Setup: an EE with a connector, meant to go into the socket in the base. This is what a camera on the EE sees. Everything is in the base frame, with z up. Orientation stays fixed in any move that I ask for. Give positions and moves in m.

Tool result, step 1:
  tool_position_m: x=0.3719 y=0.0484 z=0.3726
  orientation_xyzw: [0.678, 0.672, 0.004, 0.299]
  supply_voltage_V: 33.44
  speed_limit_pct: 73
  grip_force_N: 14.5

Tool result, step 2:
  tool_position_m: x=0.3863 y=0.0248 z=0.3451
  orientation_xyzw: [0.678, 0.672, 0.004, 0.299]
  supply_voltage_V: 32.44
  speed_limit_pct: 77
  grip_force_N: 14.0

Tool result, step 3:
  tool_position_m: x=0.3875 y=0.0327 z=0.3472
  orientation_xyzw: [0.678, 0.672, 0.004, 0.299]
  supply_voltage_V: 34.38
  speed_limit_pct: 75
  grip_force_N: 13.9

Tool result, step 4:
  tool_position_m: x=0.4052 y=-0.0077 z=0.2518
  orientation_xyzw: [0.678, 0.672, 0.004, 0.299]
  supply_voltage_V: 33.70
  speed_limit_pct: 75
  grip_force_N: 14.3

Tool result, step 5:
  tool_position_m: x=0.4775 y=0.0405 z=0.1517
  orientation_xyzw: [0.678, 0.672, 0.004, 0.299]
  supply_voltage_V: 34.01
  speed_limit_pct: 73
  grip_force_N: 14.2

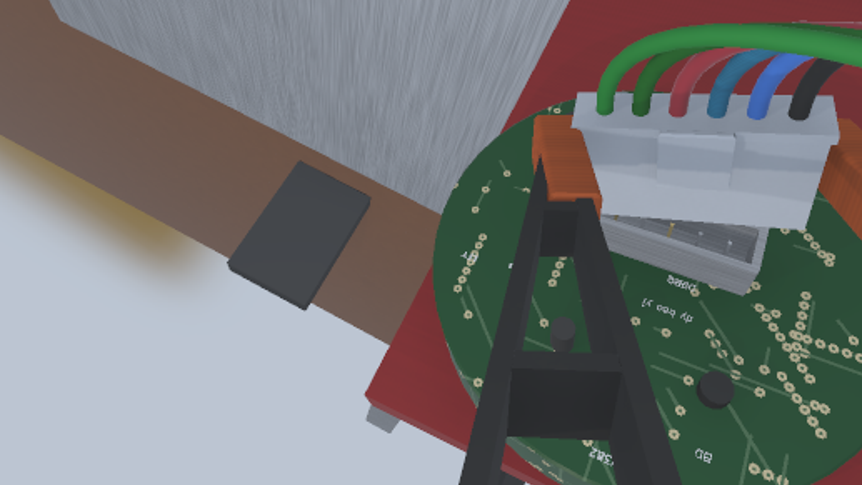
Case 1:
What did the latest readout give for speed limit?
73%

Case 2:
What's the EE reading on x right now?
0.4775
